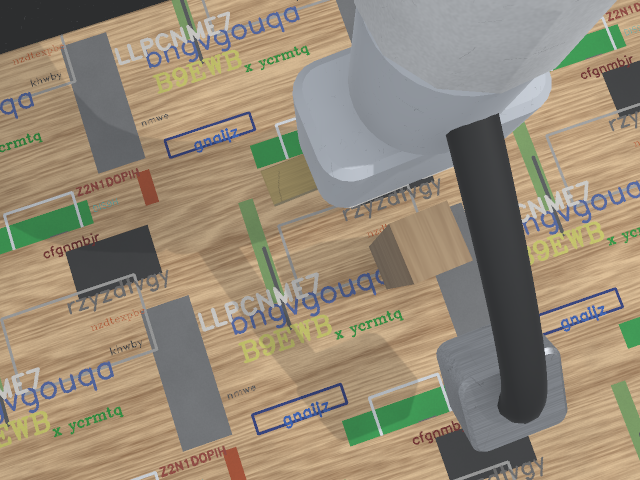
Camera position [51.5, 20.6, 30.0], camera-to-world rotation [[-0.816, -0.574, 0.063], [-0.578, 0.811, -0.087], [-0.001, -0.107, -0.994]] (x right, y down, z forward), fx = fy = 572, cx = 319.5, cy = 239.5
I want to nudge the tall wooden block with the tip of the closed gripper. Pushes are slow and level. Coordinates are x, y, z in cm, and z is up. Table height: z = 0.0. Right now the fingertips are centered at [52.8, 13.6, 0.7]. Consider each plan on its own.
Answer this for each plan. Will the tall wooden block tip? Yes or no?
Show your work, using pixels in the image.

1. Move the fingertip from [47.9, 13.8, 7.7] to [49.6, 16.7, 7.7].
Center of mass: [411, 252]
Path: [497, 213] to [418, 248]
The push is 7.7 cm up, and the edge of the base is 1.2 cm past the center of mass.
Tipping takes table friction over about 0.2, and most tables have more.
Answer: Yes

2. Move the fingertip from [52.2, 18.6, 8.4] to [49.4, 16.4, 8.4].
Center of mass: [411, 252]
Path: [336, 247] to [430, 243]
The push is 8.4 cm up, and the edge of the base is 1.3 cm past the center of mass.
Tipping takes table friction over about 0.2, and most tables have more.
Answer: Yes
